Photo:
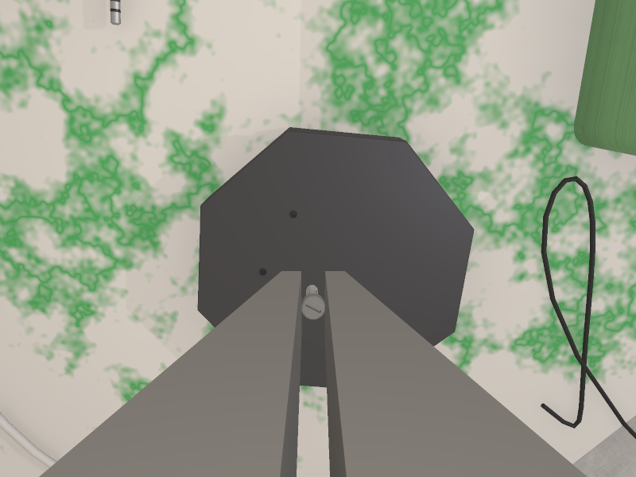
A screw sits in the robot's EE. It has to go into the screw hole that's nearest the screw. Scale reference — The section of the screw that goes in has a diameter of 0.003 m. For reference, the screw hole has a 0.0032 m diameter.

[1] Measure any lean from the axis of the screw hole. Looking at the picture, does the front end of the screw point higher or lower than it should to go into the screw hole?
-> lower
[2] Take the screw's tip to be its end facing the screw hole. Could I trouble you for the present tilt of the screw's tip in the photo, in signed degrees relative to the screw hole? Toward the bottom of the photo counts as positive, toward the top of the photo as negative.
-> +8°
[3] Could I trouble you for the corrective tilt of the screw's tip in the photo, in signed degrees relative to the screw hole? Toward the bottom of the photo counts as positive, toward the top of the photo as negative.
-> -8°
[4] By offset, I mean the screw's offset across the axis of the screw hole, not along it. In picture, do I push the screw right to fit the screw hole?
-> No
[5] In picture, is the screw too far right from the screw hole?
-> Yes
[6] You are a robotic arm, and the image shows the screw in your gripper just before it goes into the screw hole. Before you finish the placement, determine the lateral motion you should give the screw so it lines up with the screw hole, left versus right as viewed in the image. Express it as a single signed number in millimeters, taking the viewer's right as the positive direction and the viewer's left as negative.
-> -7.4 mm
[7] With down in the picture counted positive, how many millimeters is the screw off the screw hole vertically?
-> 4.7 mm
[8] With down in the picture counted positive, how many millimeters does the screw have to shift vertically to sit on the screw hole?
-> -4.7 mm
